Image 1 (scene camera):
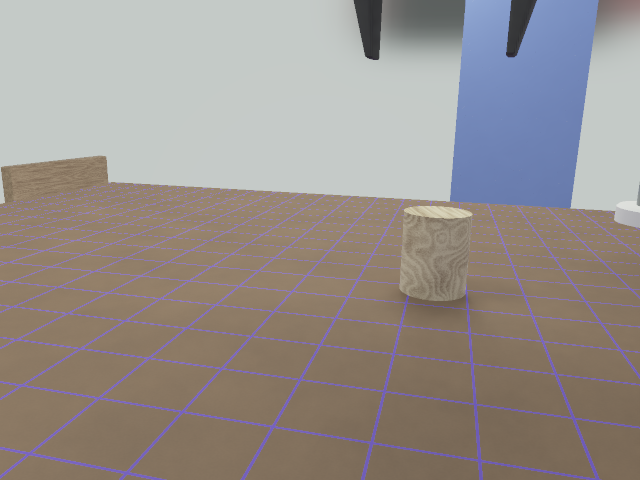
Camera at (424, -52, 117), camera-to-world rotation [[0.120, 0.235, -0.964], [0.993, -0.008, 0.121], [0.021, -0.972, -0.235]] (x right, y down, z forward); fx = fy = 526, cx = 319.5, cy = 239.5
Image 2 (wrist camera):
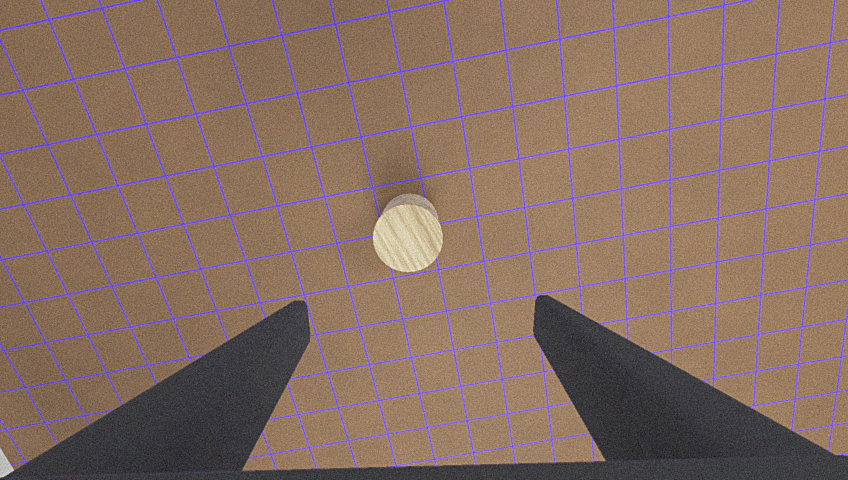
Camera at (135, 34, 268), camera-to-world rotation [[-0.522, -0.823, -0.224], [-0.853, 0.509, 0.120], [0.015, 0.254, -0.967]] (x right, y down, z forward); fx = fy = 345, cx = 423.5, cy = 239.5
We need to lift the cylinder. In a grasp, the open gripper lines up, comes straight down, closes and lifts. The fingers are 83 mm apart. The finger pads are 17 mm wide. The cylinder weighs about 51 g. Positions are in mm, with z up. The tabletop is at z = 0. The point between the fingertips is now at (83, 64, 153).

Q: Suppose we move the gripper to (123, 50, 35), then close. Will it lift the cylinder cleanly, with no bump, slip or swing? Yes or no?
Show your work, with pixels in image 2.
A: Open fingertips: (345, 179) and (470, 177)
Their height above the table: 35 mm
Way in: clear.
Between the pads: nothing. They close 6 mm to the side of it.
Answer: No
